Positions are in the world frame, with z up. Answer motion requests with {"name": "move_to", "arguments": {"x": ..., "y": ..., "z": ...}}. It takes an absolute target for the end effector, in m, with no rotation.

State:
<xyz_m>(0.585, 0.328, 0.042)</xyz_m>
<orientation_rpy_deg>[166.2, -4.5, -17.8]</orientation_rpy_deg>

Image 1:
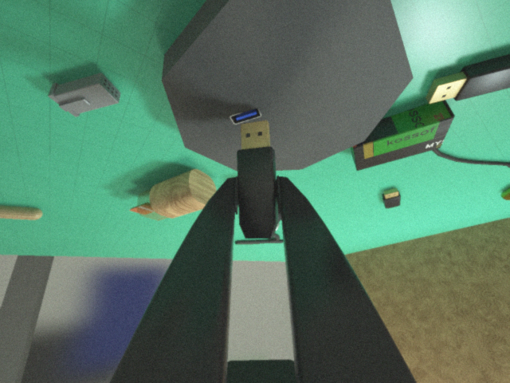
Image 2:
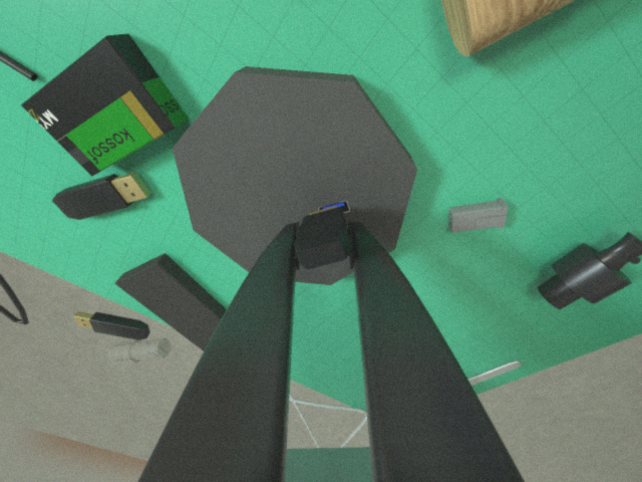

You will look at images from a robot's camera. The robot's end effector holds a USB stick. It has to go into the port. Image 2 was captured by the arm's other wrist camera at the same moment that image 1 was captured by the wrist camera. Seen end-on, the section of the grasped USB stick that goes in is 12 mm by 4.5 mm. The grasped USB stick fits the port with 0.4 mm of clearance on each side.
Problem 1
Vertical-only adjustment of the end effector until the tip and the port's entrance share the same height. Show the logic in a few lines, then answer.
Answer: Now at (0.585, 0.328, 0.042)
Move by (0.000, 0.000, -0.004)
x: 0.585 + 0.000 = 0.585
y: 0.328 + 0.000 = 0.328
z: 0.042 - 0.004 = 0.038
Final answer: {"name": "move_to", "arguments": {"x": 0.585, "y": 0.328, "z": 0.038}}
